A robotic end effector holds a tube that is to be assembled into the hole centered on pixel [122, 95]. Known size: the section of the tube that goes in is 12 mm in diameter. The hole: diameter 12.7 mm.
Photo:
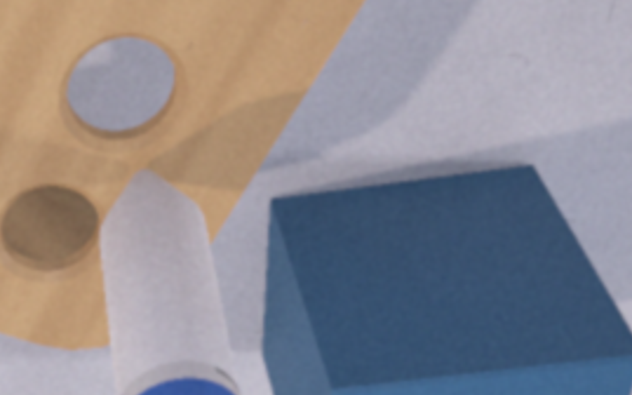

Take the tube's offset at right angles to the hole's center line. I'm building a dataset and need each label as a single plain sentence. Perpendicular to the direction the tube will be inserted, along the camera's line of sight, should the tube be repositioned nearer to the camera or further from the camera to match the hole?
It should be repositioned nearer to the camera.

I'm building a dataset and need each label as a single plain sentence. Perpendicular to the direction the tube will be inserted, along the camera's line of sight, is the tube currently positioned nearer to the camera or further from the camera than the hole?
It is positioned further from the camera.

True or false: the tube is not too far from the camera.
False

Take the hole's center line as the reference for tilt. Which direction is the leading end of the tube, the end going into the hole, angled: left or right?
right

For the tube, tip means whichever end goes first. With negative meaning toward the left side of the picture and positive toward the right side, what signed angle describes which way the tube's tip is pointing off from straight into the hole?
+2°
